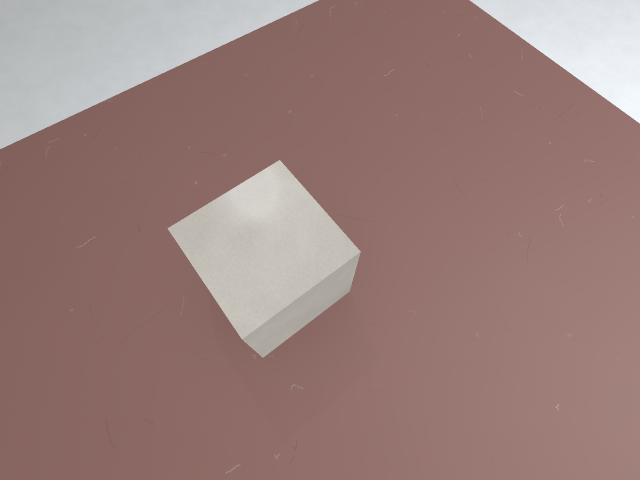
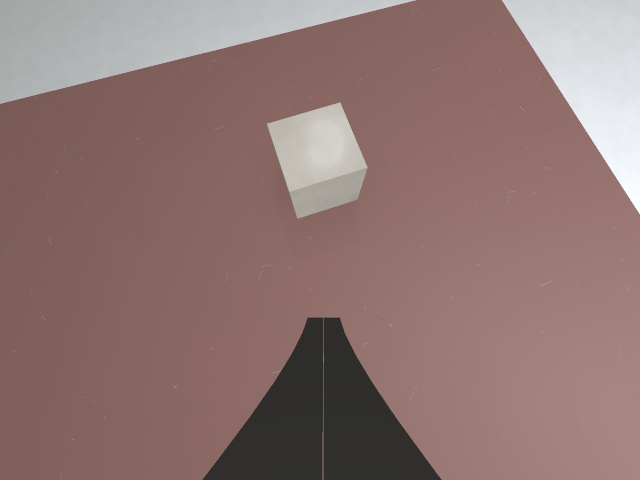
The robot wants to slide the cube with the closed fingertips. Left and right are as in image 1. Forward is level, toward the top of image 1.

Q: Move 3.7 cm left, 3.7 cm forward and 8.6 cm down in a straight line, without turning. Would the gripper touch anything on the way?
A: No
